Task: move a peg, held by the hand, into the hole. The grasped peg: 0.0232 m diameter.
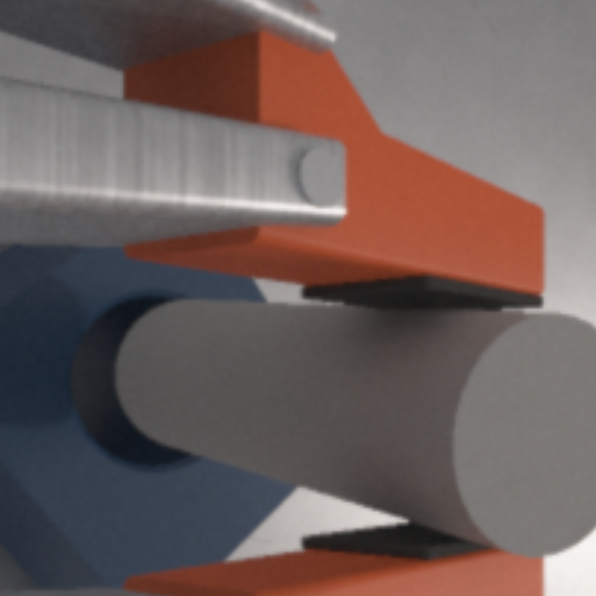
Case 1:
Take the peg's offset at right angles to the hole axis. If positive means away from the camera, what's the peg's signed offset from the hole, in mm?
-1.3 mm
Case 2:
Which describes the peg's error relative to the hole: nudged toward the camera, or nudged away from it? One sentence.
It's nudged toward the camera.
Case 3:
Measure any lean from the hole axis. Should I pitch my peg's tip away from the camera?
No.
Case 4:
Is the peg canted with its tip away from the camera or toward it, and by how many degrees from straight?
Tip away from the camera, 8.3°
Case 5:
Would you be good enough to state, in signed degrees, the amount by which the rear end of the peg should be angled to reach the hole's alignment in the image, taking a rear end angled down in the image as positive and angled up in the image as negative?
-3.1°
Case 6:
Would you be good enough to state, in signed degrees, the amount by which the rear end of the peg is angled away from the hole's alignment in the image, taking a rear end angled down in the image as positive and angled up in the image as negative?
+3.1°
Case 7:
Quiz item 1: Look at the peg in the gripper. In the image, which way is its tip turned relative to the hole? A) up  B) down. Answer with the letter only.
A
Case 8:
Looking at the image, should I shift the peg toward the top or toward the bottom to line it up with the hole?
Shift it toward the bottom of the image.
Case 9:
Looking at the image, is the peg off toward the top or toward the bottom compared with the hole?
It's off toward the top of the image.
